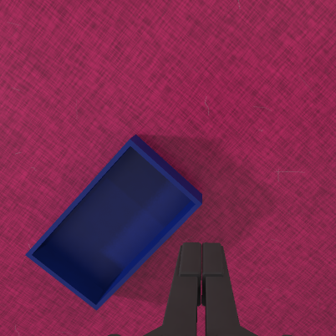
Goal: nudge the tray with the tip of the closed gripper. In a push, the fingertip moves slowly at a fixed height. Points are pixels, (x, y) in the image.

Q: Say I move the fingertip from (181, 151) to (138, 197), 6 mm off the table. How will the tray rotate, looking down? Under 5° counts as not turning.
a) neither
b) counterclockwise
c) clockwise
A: a
